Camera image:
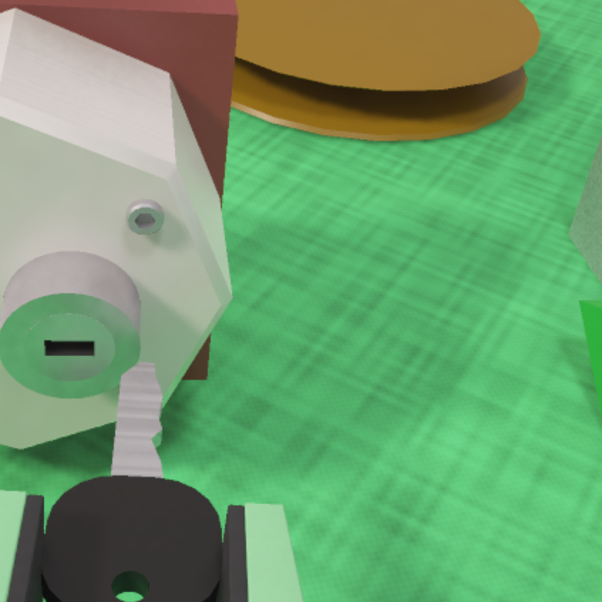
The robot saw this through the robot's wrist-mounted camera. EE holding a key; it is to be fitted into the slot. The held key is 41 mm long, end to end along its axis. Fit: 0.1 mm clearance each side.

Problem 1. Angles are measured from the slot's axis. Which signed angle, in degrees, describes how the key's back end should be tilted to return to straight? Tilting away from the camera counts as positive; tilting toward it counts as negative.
+1.7°

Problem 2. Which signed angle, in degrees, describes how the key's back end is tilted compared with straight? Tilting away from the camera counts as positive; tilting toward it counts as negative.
-1.7°

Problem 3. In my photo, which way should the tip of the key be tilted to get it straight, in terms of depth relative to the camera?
Toward the camera

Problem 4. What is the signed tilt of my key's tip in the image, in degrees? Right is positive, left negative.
3.7°

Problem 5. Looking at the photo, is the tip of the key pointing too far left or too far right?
It's pointing too far right.

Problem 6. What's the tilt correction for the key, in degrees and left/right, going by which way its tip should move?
3.7° left

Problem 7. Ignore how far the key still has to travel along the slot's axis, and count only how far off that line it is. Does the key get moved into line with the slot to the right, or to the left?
left

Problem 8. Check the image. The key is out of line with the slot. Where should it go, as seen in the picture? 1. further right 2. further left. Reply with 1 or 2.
2

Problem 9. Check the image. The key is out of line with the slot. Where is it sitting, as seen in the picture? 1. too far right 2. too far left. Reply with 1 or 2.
1
